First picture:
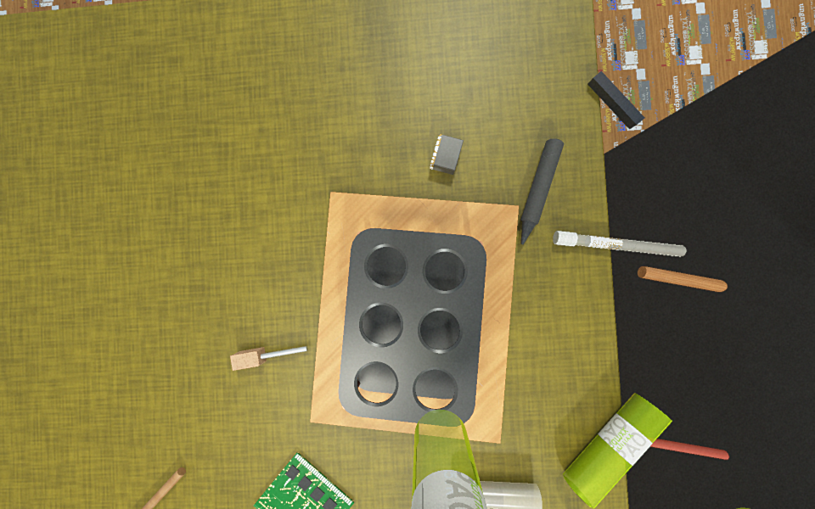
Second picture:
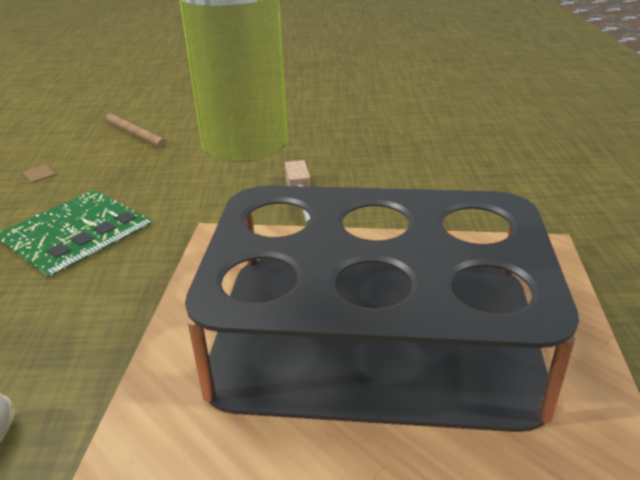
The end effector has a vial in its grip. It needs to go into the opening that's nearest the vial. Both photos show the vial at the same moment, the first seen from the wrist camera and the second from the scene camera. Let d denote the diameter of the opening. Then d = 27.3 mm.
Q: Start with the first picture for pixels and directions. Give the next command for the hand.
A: It's lined up and straight, so guide it straight in.
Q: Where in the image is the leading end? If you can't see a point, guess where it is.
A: (440, 434)
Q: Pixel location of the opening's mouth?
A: (435, 390)
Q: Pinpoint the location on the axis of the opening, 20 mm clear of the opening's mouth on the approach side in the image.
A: (436, 404)
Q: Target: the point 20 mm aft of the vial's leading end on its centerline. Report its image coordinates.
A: (443, 461)
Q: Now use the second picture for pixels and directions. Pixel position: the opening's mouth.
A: (259, 276)
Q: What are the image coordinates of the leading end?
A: (245, 144)
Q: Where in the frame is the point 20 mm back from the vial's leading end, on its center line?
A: (238, 82)
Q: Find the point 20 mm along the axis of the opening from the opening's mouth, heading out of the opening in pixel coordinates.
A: (254, 229)
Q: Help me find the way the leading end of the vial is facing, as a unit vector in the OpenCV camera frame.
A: [0.03, 0.83, 0.56]
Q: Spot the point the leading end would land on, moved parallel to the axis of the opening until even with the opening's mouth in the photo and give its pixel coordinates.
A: (259, 276)
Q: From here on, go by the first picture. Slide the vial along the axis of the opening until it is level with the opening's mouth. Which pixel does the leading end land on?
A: (435, 390)
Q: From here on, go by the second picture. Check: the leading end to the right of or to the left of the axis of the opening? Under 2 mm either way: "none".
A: none
